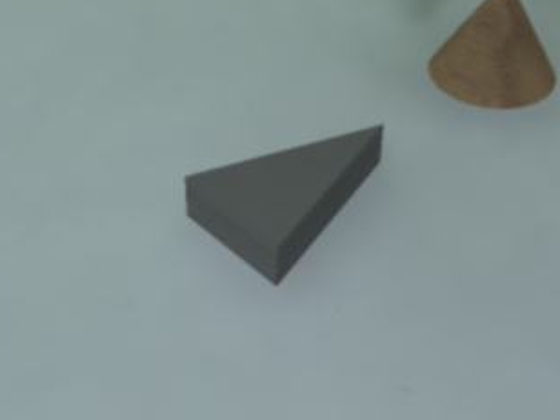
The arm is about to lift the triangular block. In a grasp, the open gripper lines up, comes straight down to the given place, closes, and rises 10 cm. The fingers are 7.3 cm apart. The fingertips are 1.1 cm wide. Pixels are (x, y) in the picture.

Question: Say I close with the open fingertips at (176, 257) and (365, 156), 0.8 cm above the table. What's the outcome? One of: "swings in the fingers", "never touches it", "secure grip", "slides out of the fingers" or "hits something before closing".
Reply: hits something before closing
